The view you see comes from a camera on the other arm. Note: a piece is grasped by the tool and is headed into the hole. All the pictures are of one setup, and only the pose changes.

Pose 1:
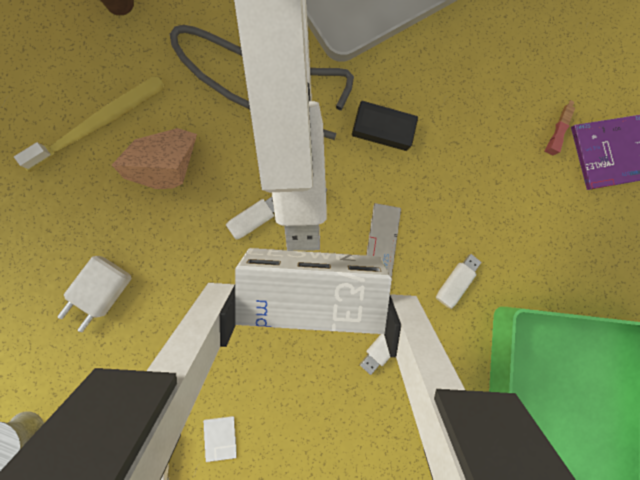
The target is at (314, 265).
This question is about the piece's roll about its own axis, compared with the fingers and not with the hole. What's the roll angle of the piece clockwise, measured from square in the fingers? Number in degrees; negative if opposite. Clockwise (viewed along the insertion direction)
1.4
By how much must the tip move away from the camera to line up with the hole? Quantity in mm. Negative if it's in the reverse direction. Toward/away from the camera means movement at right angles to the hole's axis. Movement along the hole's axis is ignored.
8.4
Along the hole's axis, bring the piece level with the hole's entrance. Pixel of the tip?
(302, 272)
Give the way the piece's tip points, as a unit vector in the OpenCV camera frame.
[0.05, 0.84, 0.54]
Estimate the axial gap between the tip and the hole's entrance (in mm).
9.9 mm

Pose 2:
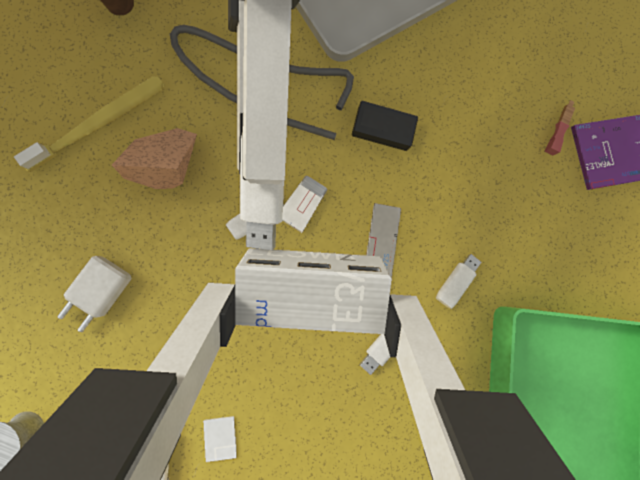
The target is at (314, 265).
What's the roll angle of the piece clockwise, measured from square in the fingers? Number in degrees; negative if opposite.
28.9
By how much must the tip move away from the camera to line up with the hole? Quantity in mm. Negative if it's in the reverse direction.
-16.8
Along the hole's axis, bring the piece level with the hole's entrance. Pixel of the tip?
(260, 250)
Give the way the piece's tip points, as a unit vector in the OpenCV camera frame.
[-0.07, 0.96, 0.27]
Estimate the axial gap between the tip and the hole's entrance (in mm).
1.4 mm

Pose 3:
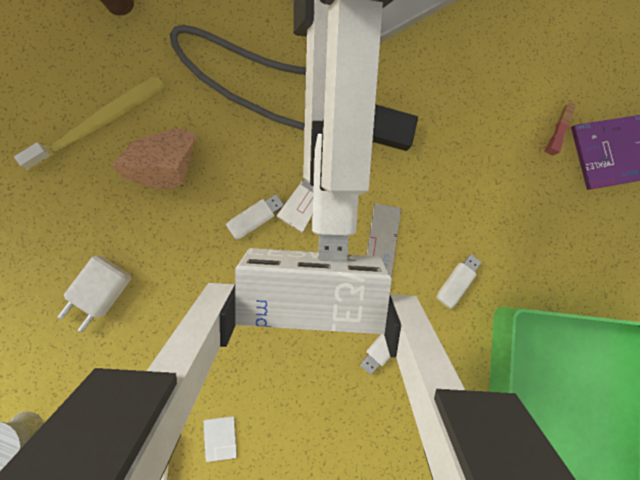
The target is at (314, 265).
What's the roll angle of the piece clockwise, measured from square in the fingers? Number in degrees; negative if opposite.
17.6
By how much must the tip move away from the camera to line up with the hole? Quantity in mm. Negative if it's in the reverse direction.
-7.8
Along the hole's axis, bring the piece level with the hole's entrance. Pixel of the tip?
(332, 260)
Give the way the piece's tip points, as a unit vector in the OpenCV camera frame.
[-0.04, 0.96, 0.27]
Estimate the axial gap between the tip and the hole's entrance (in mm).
0.3 mm

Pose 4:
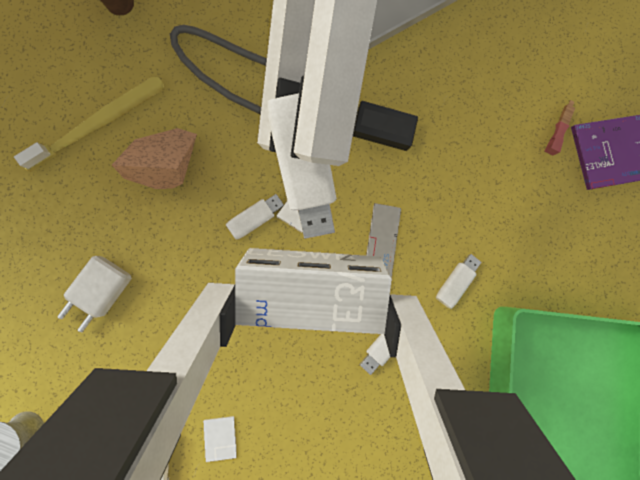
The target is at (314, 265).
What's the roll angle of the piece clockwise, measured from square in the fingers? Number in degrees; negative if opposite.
29.6
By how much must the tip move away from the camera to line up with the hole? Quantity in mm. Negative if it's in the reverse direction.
1.4
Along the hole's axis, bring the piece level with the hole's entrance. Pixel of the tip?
(317, 266)
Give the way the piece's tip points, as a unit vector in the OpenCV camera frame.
[0.20, 0.92, 0.33]
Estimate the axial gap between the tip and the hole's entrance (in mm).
13.5 mm

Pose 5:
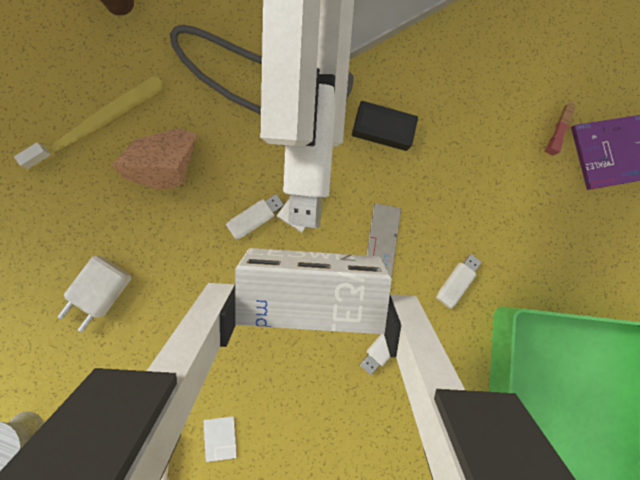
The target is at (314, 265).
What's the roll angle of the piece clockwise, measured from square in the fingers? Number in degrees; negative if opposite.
0.0
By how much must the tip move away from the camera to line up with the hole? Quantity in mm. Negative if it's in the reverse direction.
-0.4
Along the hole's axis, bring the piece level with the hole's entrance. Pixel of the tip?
(302, 264)
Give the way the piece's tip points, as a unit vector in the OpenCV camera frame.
[-0.07, 0.97, 0.22]
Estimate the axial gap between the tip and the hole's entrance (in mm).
16.0 mm

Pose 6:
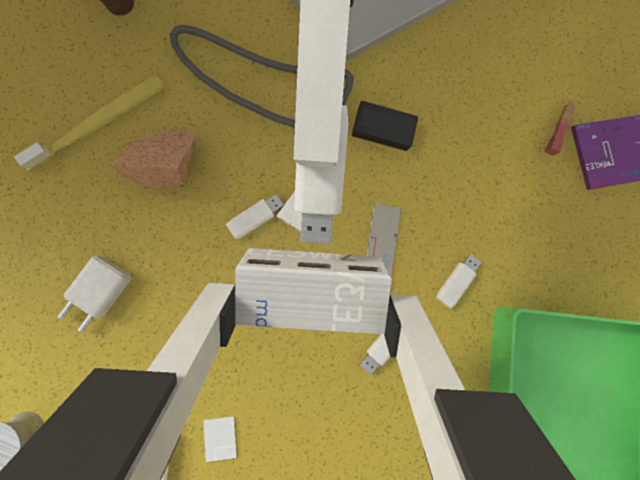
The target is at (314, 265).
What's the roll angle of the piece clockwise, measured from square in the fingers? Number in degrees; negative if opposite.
0.0
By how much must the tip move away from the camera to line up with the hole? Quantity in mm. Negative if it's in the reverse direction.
0.0
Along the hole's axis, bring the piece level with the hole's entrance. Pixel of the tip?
(314, 265)
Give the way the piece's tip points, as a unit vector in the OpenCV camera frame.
[-0.07, 0.96, 0.27]
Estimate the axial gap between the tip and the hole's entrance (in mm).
9.9 mm

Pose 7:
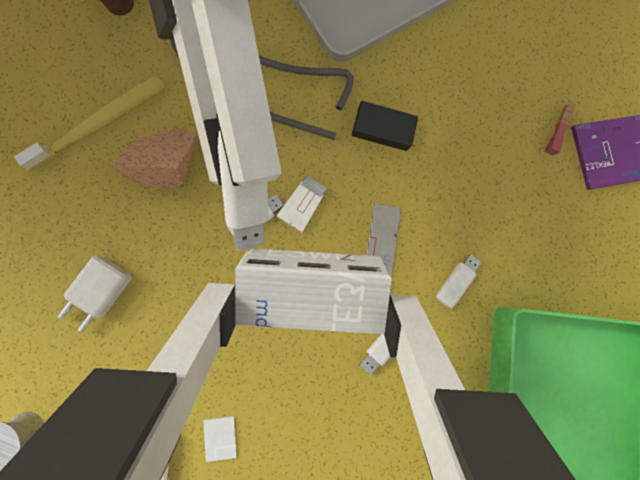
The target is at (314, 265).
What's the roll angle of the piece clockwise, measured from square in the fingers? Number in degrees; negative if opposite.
1.6
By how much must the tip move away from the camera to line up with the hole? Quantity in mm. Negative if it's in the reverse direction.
-19.4
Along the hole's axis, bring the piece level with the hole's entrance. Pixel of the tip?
(249, 248)
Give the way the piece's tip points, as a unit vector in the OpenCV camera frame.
[-0.05, 0.85, 0.53]
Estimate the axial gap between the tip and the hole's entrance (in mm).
1.5 mm
